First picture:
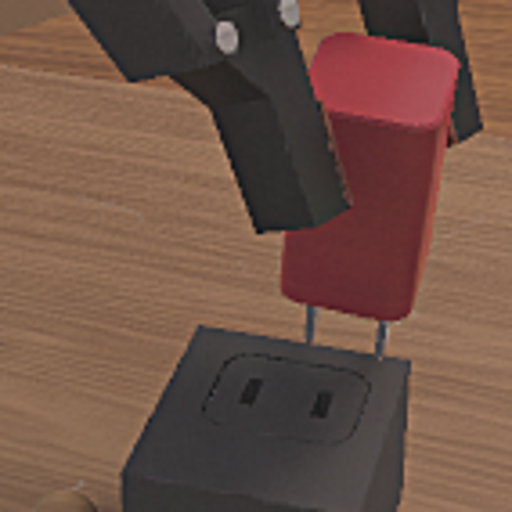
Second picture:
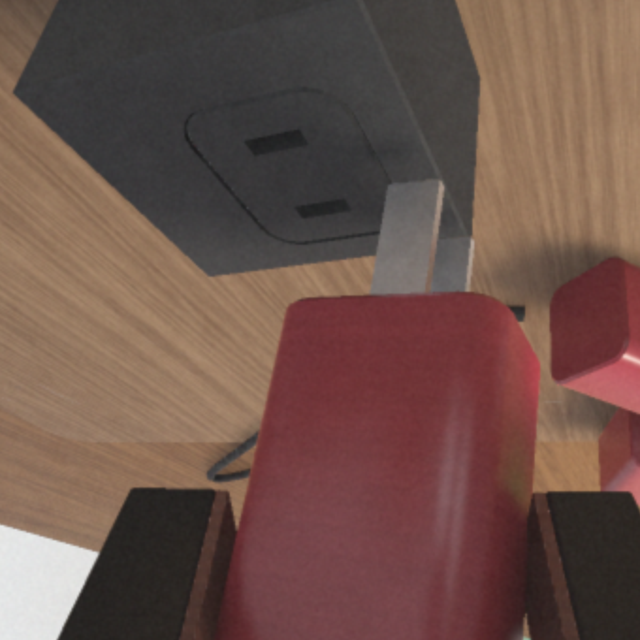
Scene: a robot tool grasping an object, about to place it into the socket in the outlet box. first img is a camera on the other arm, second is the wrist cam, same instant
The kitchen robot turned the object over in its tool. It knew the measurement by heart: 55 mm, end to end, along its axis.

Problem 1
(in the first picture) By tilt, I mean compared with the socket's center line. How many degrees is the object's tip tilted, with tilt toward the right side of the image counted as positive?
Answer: -4°
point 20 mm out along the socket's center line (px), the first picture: (287,302)
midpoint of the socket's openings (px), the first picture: (286,397)
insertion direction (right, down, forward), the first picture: [0.04, 0.85, 0.53]
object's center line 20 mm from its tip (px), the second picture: (412,367)
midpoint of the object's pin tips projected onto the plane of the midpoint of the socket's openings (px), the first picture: (345,352)
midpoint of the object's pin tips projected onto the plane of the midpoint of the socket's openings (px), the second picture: (435,193)
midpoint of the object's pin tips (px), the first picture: (346,339)
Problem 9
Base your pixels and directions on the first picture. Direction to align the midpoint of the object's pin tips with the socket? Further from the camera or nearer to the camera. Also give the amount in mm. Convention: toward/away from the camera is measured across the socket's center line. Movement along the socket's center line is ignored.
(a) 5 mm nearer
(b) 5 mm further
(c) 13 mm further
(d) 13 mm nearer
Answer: d
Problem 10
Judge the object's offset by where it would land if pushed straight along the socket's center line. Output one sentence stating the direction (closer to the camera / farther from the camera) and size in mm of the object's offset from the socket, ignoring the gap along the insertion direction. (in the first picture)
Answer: The object is 13 mm farther from the camera.
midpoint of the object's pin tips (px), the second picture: (434,212)
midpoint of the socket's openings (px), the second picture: (300,177)
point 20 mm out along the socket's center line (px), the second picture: (271,318)
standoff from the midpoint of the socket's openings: 3 mm
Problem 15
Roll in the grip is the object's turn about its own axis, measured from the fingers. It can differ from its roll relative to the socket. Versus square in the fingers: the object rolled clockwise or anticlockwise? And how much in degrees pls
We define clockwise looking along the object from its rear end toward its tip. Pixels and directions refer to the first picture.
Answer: 23 degrees anticlockwise
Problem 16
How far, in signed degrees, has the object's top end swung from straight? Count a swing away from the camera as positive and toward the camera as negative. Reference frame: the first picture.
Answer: -5°
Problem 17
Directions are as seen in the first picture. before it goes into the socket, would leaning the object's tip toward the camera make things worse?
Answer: no
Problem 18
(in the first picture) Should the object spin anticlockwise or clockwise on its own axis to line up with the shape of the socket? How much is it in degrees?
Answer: 1 degree clockwise
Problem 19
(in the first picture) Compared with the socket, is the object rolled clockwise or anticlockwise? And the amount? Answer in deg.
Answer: 1 degree anticlockwise
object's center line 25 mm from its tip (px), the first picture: (360,229)
